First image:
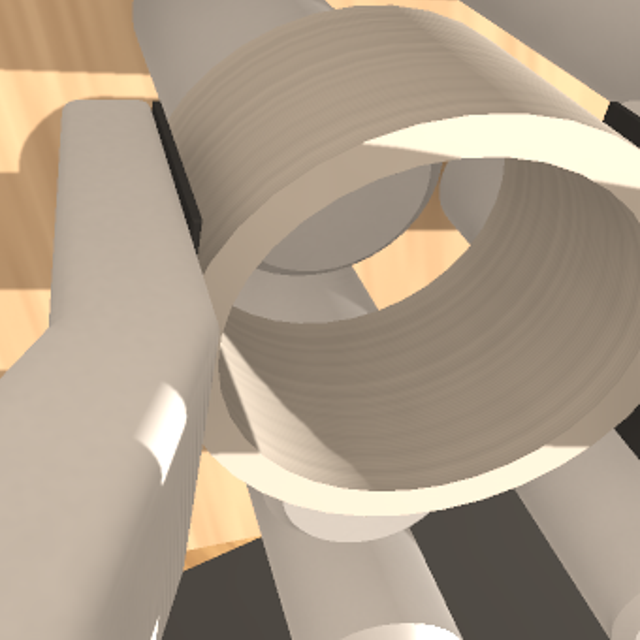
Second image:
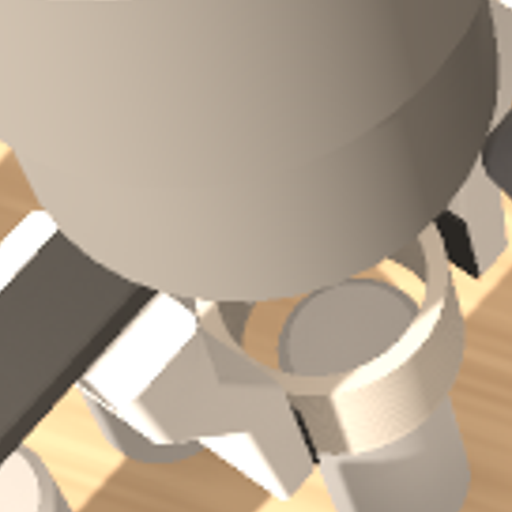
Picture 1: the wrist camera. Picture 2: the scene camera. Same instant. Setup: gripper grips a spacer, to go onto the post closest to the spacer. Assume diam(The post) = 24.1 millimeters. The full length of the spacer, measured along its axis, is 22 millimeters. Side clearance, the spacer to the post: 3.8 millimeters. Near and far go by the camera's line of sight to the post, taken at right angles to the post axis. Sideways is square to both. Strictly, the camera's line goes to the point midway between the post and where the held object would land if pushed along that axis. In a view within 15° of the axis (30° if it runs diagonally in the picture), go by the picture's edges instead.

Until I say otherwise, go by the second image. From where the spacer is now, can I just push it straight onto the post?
Yes. It's lined up and straight, so push it straight on.
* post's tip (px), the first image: (325, 186)
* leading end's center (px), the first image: (336, 194)
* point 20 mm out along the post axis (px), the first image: (409, 317)
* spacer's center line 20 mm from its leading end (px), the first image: (421, 329)
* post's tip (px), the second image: (352, 341)
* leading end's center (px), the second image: (343, 343)
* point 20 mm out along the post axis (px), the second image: (333, 284)
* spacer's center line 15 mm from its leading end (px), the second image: (328, 300)
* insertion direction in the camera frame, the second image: [0.04, 0.39, 0.92]
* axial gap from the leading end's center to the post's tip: 0.3 mm
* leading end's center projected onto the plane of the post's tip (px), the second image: (343, 344)
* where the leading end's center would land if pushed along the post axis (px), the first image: (335, 193)
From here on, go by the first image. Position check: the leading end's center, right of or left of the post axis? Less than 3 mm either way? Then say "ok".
ok
